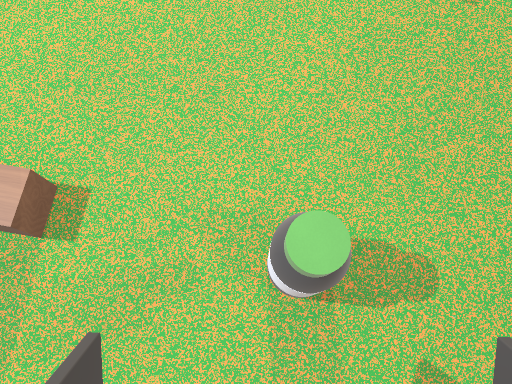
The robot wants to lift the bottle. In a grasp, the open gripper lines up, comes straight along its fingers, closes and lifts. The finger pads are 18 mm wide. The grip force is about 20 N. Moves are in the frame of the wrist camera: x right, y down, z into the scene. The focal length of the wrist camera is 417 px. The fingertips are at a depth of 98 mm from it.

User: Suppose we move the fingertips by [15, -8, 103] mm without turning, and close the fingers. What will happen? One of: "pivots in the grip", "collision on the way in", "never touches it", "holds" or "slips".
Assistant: holds
